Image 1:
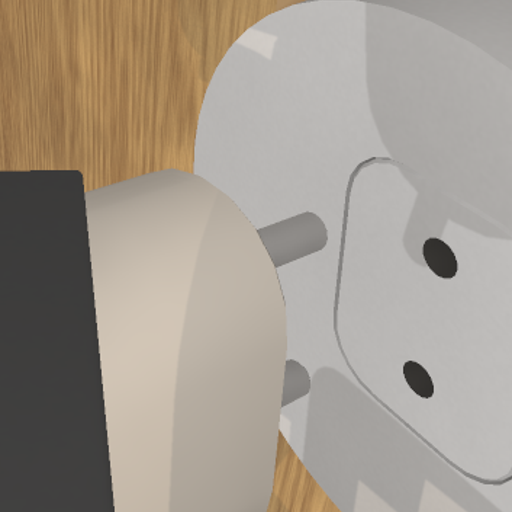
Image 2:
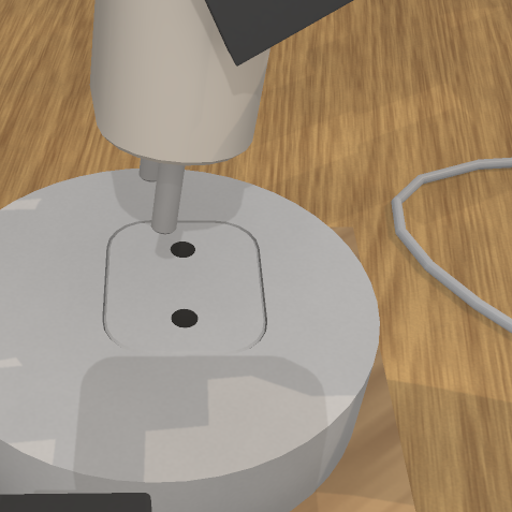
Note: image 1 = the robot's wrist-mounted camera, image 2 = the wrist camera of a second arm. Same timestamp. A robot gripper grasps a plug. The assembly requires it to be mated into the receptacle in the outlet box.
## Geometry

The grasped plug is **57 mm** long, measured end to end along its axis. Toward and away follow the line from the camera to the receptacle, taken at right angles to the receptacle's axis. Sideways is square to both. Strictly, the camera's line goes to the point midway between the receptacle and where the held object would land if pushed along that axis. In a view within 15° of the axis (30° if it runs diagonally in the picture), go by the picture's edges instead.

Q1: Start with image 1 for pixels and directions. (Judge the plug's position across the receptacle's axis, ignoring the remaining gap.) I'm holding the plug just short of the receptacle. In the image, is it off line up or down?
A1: up
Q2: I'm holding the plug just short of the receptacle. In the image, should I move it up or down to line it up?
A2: down
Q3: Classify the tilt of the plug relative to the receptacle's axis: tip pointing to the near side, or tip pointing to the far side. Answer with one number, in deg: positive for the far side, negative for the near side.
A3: 11
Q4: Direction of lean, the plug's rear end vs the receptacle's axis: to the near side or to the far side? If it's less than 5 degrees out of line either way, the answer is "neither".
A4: Near side
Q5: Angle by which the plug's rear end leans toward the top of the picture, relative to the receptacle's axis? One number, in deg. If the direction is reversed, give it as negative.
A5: 1
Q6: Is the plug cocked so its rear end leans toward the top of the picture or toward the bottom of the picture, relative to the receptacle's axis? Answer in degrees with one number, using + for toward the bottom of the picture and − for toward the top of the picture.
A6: -1
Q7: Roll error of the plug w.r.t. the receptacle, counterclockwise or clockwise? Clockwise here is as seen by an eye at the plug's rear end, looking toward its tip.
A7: Counterclockwise
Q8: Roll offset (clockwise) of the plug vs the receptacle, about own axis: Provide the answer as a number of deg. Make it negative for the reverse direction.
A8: -7
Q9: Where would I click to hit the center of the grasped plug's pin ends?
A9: (306, 305)
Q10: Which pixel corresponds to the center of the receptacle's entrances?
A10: (428, 321)
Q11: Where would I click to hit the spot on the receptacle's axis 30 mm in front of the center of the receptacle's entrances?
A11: (219, 430)
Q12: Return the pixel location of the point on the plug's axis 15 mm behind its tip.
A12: (207, 349)
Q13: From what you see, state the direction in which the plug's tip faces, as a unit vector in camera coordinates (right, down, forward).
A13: [0.83, -0.23, 0.51]
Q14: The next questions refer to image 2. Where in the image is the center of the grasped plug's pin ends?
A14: (156, 202)
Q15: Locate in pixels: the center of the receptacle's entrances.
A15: (183, 282)
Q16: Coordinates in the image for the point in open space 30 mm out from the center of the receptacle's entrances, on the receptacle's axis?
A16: (191, 142)
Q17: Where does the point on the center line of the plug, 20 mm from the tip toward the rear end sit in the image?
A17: (169, 91)
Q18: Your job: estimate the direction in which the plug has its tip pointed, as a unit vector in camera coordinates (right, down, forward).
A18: [-0.08, 0.75, 0.66]
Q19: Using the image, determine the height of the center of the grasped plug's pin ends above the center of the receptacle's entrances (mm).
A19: 14.0 mm
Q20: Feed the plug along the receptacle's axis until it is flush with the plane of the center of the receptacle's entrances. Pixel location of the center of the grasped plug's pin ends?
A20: (155, 262)
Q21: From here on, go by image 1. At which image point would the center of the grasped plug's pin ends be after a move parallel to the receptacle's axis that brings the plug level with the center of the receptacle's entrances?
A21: (399, 260)
